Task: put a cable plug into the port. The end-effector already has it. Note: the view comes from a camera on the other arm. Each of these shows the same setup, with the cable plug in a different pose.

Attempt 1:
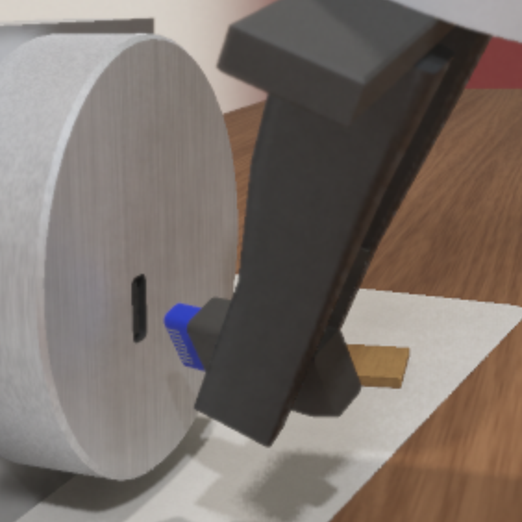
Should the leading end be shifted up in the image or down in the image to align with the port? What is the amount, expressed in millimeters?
up, 4.5 mm
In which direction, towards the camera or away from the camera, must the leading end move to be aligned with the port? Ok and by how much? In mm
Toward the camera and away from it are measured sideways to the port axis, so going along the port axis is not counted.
away, 0.2 mm
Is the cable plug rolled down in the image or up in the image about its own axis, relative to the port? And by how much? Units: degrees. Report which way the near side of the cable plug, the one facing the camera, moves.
down, 26.5°
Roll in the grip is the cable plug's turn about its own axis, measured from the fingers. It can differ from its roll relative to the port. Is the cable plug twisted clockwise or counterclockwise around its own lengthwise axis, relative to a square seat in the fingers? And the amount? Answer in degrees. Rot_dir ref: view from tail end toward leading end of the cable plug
counterclockwise, 16.4°
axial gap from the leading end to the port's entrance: 10.5 mm

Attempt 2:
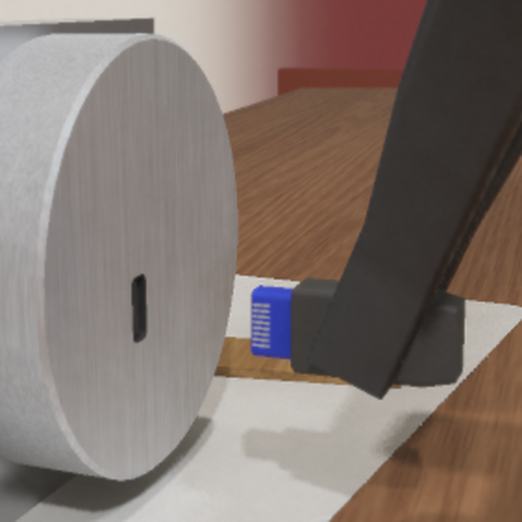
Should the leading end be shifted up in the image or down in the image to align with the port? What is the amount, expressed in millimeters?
0.0 mm
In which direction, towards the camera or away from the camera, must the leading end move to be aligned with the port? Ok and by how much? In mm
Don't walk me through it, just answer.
0.0 mm
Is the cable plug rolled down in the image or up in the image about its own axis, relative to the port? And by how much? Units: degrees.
0.0°
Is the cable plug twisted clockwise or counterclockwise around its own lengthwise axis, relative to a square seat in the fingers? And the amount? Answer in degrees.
0.0°
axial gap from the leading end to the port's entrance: 26.1 mm

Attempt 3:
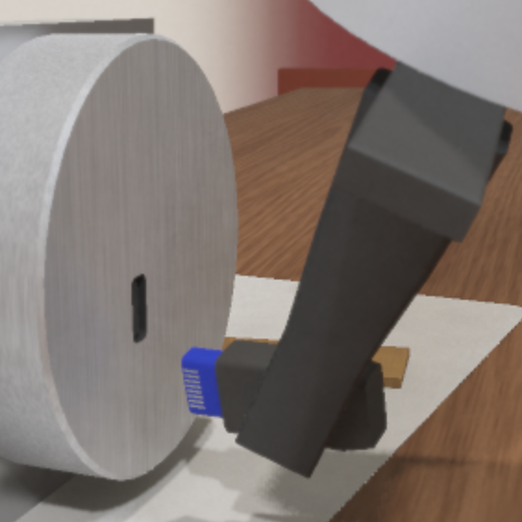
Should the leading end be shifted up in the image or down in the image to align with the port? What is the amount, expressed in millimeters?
up, 13.6 mm
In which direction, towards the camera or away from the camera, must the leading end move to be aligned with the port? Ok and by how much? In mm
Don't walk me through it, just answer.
towards, 3.6 mm
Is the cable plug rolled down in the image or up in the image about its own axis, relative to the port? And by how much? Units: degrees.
down, 11.9°
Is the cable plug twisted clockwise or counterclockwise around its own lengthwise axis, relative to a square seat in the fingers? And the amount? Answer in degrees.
clockwise, 0.5°
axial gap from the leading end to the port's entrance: 12.1 mm

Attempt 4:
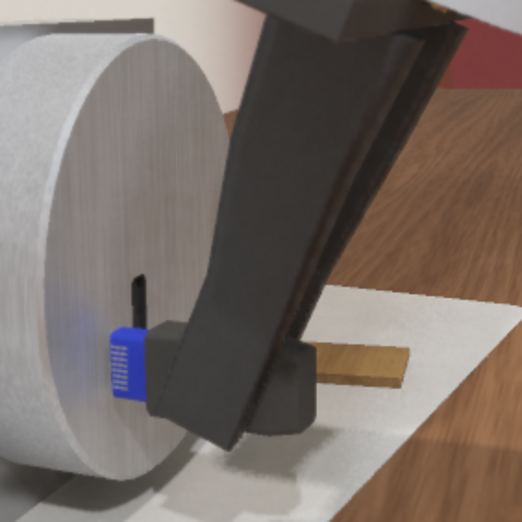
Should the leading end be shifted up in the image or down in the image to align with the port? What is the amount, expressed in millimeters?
up, 11.3 mm
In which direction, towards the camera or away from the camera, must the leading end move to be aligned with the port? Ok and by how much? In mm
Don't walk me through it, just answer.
away, 11.1 mm
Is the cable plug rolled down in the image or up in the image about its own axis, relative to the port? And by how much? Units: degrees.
0.0°
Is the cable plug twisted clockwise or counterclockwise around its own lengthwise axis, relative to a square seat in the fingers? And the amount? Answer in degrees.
0.0°
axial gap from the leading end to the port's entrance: 2.2 mm

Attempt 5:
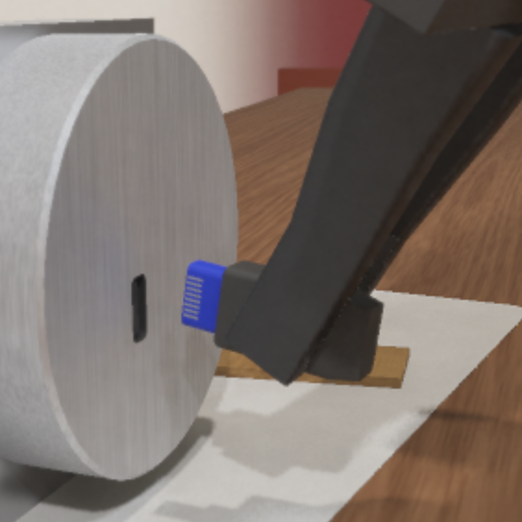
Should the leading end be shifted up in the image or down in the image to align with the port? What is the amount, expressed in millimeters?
down, 4.5 mm
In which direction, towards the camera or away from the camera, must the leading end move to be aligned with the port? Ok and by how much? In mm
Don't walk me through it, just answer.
towards, 5.8 mm
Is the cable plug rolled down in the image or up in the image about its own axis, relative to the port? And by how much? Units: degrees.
up, 1.3°
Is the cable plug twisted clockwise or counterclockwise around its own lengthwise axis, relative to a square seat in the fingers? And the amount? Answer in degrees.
clockwise, 1.7°
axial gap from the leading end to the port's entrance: 8.7 mm

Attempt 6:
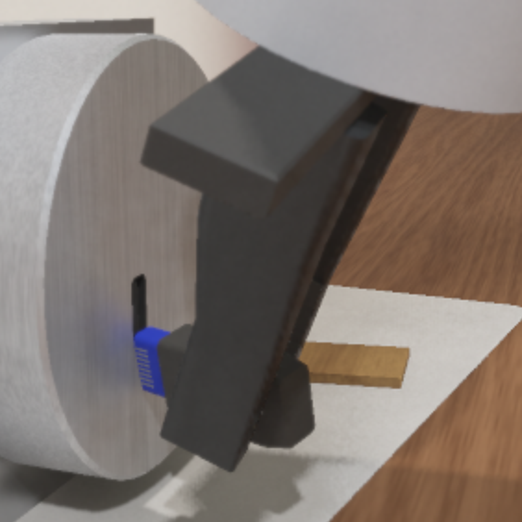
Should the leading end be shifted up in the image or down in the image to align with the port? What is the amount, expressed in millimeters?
up, 10.3 mm
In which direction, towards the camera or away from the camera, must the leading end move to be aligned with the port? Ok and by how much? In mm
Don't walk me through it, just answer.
towards, 3.8 mm
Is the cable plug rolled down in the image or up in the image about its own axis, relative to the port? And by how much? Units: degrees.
down, 11.9°
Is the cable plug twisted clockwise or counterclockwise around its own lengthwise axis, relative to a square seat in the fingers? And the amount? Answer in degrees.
clockwise, 0.5°
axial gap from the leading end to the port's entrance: 1.4 mm

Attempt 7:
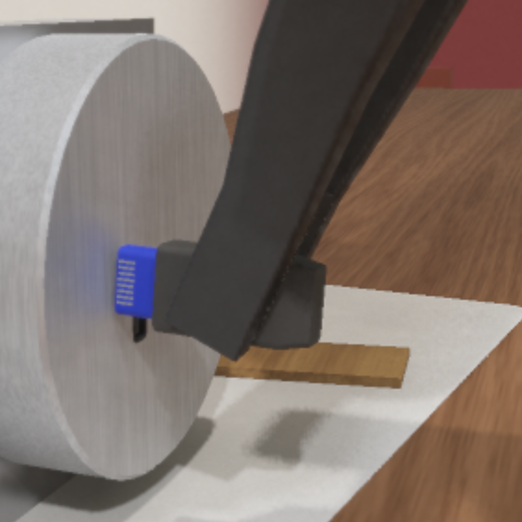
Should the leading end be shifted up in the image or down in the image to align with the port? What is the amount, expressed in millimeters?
down, 5.7 mm
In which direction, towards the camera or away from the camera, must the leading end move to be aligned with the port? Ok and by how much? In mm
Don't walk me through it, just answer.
away, 11.0 mm
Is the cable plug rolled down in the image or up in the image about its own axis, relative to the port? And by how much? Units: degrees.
up, 5.1°
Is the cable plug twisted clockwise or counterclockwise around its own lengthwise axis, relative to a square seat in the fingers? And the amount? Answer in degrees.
clockwise, 5.1°
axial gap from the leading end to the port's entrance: 0.9 mm

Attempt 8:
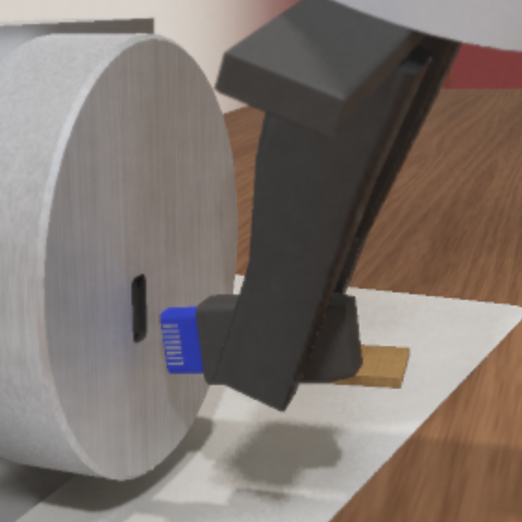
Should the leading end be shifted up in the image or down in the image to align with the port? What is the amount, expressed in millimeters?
up, 6.1 mm
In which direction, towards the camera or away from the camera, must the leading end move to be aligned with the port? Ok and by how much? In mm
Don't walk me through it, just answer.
towards, 7.3 mm
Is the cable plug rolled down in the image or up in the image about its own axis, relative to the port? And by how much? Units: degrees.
down, 1.2°
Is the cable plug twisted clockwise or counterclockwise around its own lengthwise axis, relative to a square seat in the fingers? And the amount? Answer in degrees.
clockwise, 10.1°
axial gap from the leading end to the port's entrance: 4.2 mm
